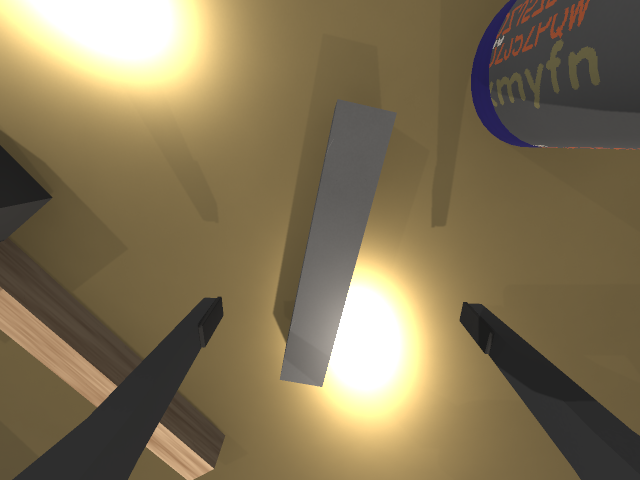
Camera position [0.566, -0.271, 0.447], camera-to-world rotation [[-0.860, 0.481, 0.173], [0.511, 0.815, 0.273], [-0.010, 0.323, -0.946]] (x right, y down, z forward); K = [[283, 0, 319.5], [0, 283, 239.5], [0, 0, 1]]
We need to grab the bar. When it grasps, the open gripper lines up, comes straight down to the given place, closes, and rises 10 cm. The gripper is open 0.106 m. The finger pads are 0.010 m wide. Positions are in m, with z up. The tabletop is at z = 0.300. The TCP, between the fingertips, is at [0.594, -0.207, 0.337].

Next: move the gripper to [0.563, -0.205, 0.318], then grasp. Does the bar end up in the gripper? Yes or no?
Yes

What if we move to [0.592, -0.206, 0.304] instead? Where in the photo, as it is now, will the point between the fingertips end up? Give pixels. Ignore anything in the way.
[341, 274]

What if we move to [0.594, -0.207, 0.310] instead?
[338, 280]
